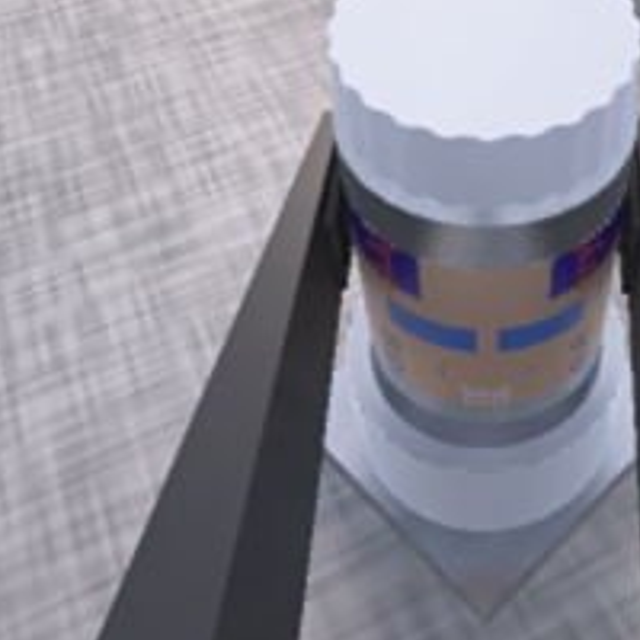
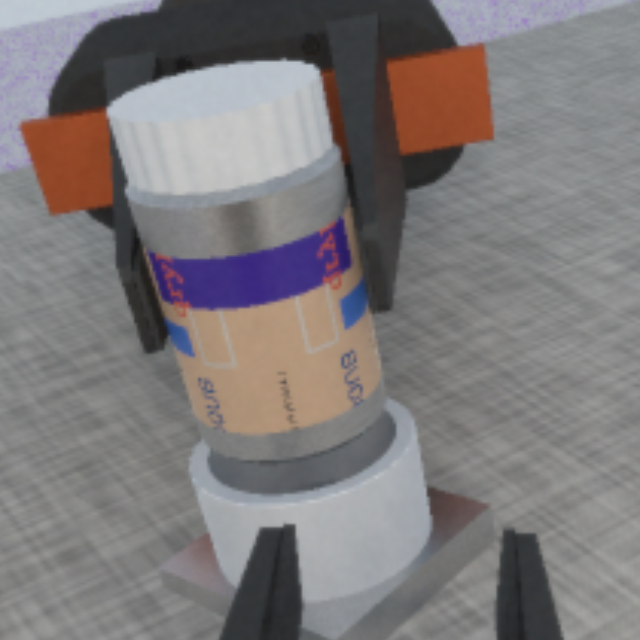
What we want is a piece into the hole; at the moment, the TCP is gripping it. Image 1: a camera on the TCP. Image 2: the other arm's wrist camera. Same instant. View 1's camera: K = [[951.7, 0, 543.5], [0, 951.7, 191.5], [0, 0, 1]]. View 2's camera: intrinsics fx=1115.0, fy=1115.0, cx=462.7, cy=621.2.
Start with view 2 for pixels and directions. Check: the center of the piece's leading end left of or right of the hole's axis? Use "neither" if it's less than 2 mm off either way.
neither
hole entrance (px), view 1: (486, 340)
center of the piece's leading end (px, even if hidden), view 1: (487, 323)
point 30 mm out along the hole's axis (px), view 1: (485, 239)
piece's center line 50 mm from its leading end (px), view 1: (486, 124)
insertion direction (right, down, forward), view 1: [-0.04, 0.65, 0.76]
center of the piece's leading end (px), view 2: (295, 419)
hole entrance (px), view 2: (302, 442)
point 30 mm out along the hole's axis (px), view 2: (270, 314)
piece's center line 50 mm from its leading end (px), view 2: (237, 186)
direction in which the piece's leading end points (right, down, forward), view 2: [0.13, 0.77, 0.62]
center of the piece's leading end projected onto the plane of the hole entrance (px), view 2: (301, 442)
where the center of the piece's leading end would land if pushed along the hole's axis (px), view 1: (488, 340)
